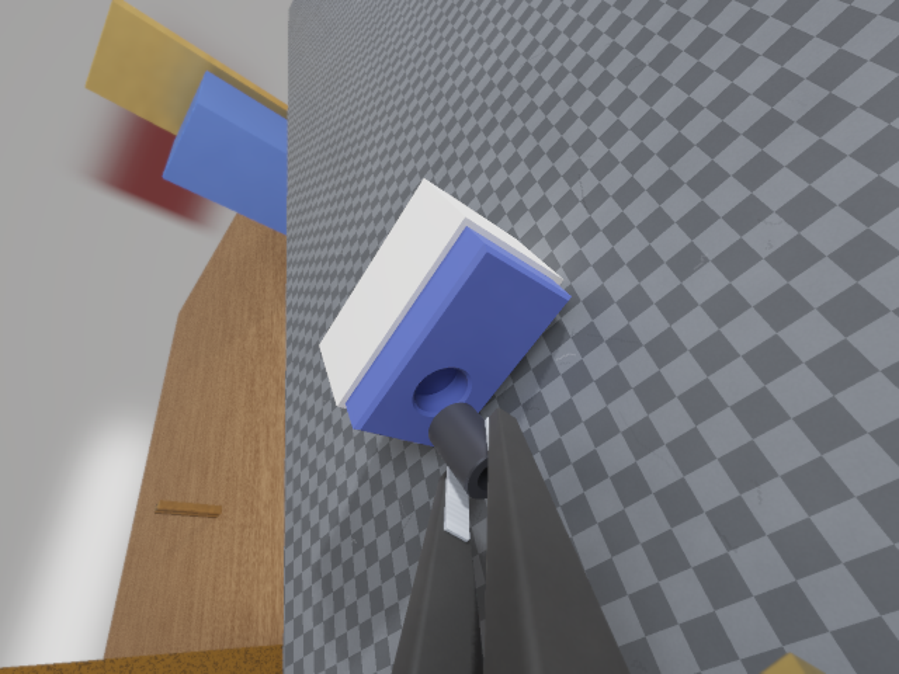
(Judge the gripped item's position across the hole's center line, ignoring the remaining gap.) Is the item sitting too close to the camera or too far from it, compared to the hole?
Too far

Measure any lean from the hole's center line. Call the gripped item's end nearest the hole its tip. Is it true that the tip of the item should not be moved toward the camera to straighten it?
No

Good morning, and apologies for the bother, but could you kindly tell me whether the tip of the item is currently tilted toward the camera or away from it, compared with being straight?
Away

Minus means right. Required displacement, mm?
-2 mm

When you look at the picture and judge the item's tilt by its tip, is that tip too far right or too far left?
The tip is too far left.
